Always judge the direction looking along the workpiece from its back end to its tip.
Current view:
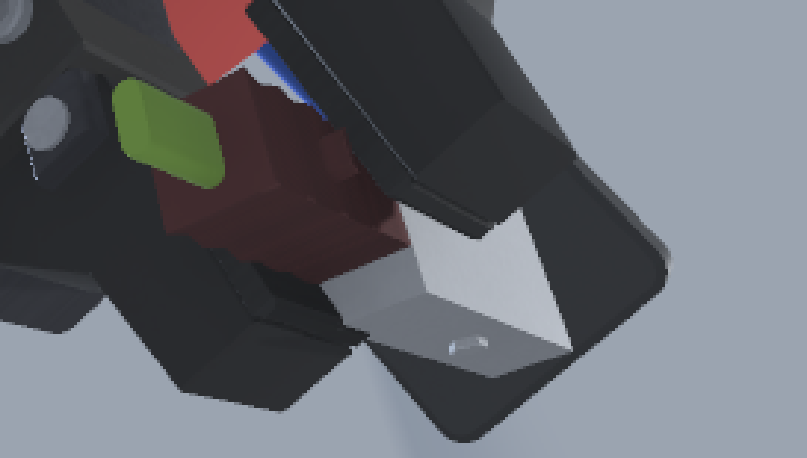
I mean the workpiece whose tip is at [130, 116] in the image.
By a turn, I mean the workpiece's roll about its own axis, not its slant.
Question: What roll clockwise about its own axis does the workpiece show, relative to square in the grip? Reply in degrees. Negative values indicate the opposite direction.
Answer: -20
